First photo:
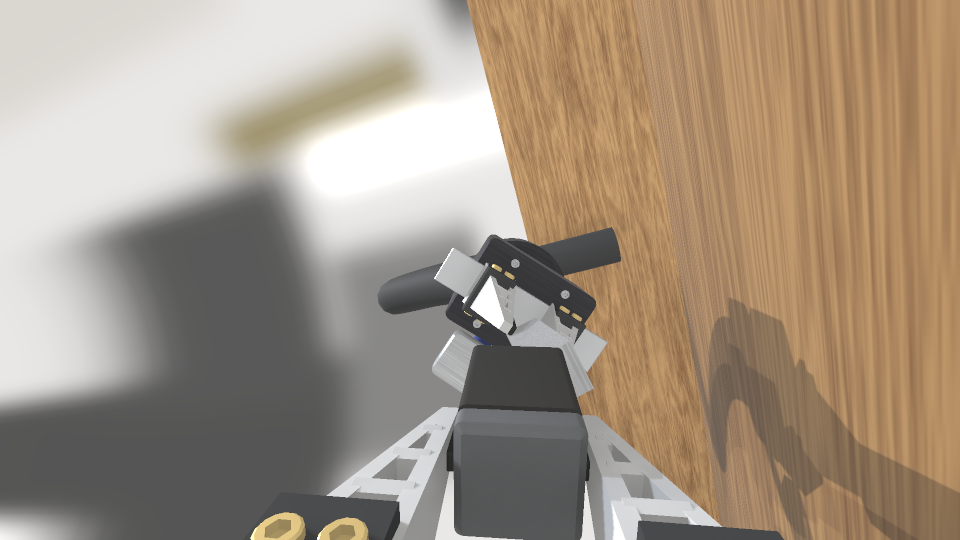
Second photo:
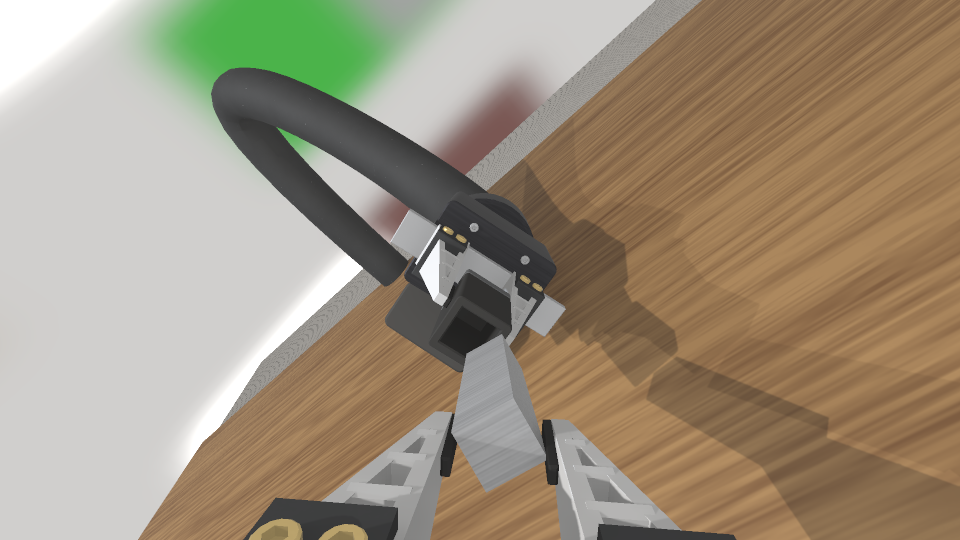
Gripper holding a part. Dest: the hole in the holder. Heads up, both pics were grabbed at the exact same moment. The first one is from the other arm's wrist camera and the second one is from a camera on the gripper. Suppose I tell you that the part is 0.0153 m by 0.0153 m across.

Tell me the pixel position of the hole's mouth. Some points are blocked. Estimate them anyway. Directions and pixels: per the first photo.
(516, 387)

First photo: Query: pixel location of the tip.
(558, 376)

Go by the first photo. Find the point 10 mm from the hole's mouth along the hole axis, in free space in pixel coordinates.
(516, 372)

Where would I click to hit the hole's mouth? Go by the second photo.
(469, 336)

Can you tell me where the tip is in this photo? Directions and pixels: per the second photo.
(494, 361)

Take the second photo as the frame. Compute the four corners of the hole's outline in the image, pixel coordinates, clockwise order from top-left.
(462, 307), (500, 330), (476, 364), (439, 341)

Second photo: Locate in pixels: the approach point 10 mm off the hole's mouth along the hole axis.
(467, 347)

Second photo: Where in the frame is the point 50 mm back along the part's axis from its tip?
(497, 411)

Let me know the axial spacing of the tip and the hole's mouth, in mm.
5.8 mm

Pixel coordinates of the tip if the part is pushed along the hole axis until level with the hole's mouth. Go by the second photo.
(494, 354)

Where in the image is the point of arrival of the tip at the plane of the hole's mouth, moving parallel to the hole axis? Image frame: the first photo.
(561, 386)

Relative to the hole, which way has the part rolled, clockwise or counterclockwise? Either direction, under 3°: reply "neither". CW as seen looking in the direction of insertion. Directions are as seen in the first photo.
Clockwise

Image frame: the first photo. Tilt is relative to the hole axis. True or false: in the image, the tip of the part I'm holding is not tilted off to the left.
True

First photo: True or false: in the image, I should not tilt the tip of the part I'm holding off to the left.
False

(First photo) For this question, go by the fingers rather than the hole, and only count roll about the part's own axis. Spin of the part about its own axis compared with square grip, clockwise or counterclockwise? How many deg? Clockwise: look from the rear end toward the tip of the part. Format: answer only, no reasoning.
Counterclockwise, 32°

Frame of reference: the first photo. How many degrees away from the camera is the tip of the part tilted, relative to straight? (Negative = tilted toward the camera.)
-11°

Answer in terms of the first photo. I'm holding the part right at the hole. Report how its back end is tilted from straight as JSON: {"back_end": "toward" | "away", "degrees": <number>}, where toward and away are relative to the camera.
{"back_end": "away", "degrees": 11}

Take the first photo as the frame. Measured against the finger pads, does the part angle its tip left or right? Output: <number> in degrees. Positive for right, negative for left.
-3

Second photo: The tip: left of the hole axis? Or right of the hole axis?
Right

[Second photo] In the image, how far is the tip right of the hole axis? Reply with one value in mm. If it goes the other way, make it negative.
10.4
